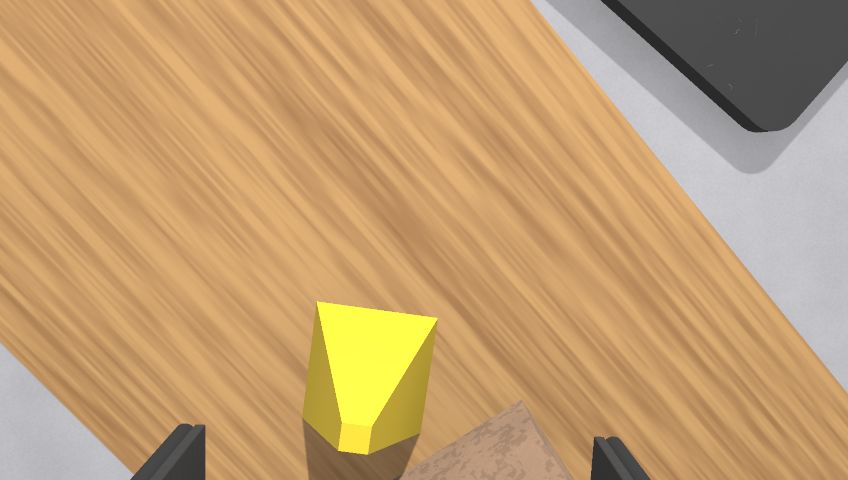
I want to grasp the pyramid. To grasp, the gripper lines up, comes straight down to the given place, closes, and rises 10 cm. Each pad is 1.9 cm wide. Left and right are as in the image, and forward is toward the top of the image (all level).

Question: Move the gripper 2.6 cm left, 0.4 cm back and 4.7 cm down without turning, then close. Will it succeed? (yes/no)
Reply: yes

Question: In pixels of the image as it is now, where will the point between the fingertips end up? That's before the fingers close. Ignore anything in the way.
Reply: [319, 403]

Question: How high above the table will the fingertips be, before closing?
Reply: 2.5 cm
